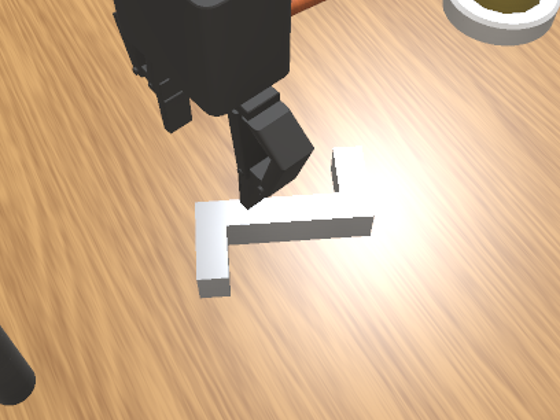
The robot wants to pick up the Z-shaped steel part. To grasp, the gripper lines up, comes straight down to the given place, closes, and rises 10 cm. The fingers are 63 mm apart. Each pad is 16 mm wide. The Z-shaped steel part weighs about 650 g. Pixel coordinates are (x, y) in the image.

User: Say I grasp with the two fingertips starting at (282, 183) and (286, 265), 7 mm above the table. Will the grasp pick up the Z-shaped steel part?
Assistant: Yes
